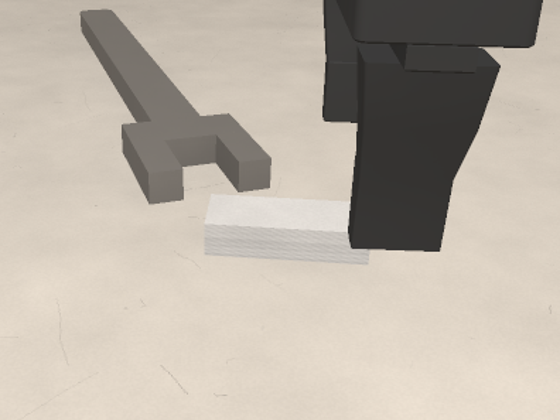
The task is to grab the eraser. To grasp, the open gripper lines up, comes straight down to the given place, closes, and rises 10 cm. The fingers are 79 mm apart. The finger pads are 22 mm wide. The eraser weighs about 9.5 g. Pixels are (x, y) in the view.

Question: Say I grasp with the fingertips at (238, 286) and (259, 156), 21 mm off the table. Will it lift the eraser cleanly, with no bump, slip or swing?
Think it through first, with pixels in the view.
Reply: Way in: clear.
Between the pads: nothing. They close 9 mm short of it.
Answer: No.
